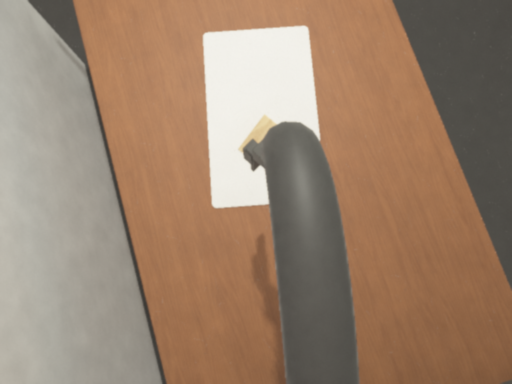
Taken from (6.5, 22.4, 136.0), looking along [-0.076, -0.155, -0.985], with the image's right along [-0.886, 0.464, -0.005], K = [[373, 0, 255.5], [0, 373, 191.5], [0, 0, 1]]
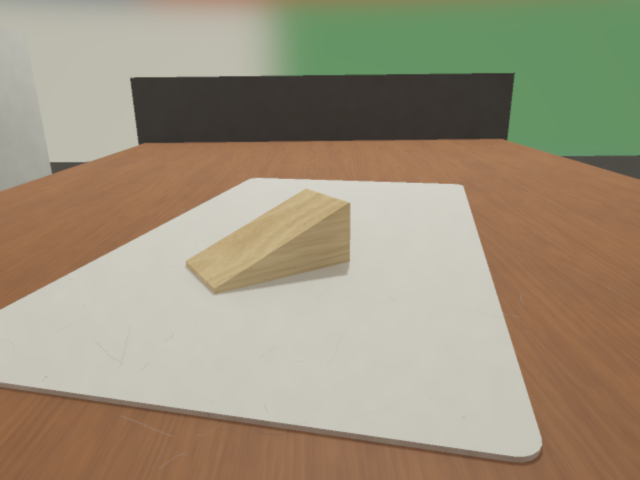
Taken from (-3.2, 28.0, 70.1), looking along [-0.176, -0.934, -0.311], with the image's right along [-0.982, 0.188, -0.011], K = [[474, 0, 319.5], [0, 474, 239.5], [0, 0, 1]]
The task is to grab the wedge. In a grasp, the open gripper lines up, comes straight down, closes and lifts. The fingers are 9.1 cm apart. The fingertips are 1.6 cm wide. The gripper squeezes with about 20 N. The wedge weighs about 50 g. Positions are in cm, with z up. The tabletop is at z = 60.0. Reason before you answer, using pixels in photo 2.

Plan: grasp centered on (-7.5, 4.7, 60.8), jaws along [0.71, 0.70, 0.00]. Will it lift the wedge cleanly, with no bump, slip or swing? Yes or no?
Open fingertips: (263, 297) and (361, 244)
Their height above the table: 0.8 cm
Way in: clear.
The fingers overlap it by 2.8 cm from their tips.
They meet a corner or a slope.
That's too steep for friction to hold.
Answer: No
